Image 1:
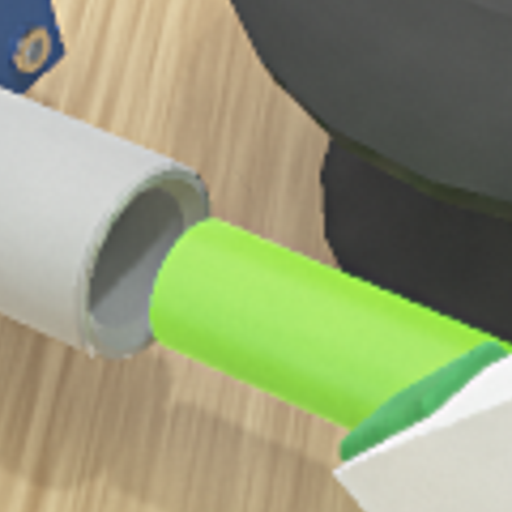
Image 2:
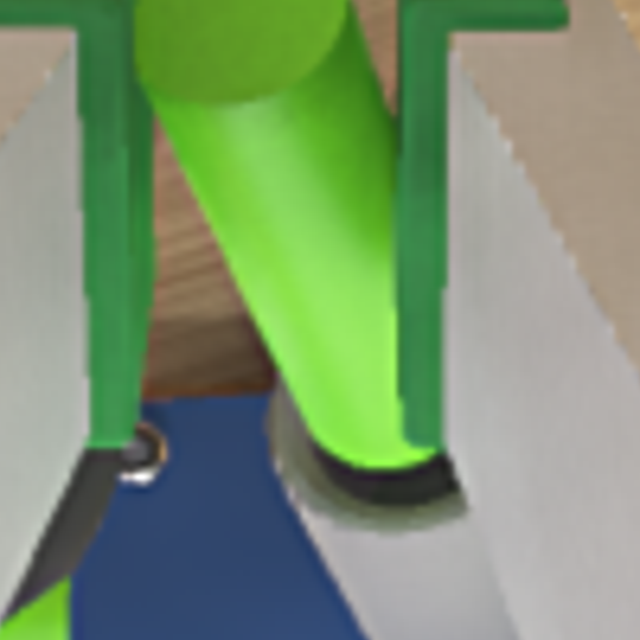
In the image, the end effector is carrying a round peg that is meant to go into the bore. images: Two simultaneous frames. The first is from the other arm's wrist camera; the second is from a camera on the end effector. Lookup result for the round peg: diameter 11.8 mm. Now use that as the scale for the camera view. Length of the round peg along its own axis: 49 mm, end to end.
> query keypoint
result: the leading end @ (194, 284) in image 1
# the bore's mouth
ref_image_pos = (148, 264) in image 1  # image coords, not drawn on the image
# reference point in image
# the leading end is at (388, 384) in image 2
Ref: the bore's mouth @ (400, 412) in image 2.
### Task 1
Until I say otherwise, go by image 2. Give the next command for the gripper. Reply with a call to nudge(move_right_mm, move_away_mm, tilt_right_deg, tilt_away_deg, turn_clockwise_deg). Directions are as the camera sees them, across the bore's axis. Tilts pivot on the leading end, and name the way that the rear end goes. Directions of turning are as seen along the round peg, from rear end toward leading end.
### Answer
nudge(0.0, 0.0, 0, 0, 0)

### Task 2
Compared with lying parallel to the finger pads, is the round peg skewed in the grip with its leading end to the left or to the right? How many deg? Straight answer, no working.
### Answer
10° right

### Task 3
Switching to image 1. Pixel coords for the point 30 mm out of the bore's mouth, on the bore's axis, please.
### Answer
(441, 392)

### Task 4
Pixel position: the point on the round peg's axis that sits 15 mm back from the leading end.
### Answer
(339, 348)

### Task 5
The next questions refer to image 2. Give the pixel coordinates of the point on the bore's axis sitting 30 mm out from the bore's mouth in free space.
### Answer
(318, 216)

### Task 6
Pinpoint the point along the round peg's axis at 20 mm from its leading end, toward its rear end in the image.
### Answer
(334, 254)

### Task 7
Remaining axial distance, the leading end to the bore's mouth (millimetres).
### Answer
4.9 mm

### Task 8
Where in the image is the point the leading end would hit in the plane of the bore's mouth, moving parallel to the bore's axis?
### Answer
(400, 412)

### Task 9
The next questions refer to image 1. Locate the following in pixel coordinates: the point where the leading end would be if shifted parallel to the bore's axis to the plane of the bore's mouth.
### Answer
(148, 264)
